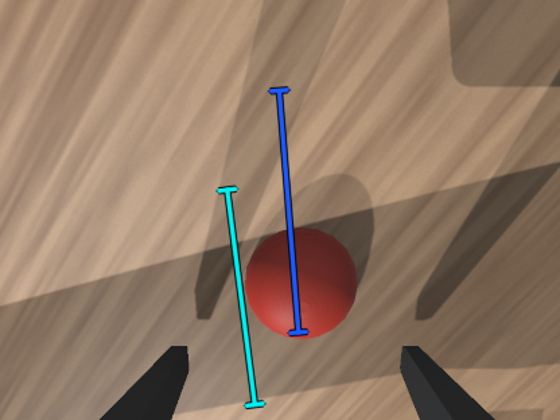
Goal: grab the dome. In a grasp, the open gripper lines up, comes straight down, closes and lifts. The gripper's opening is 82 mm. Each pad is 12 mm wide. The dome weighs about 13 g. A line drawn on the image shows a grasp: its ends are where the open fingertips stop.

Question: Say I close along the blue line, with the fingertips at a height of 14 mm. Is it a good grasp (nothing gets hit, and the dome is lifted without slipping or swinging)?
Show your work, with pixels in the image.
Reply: Open fingertips: [279, 90] and [298, 332]
Way in: a finger hits the dome at [303, 336].
Answer: No
